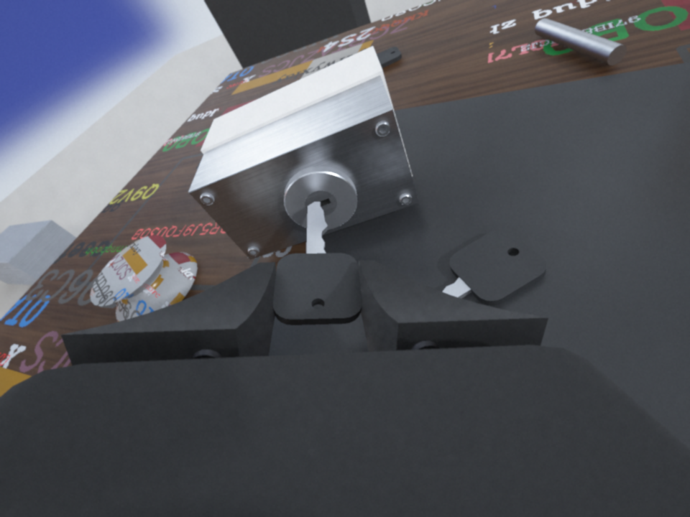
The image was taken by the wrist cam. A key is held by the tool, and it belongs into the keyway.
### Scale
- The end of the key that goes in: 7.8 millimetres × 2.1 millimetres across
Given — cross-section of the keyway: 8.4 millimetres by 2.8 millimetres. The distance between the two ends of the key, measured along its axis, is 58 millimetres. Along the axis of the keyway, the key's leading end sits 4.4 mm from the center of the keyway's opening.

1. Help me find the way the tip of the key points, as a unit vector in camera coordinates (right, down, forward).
[-0.06, -0.72, 0.69]

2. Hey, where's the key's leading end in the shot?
(317, 203)

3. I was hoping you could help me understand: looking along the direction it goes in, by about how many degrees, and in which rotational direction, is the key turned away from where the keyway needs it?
24.1° clockwise

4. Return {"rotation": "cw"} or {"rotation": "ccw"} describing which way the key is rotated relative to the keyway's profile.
{"rotation": "cw"}

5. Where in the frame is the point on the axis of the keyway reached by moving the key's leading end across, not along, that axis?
(321, 210)

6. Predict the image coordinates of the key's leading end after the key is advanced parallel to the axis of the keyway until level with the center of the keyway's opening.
(317, 197)

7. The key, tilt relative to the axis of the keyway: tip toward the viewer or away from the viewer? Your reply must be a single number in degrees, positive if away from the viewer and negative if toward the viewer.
1.5

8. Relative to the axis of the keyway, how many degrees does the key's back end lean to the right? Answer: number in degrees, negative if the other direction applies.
-0.3

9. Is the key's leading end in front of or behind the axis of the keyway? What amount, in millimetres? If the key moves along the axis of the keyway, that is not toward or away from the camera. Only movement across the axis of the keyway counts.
In front, 3.4 mm

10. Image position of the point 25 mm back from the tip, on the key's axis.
(317, 245)
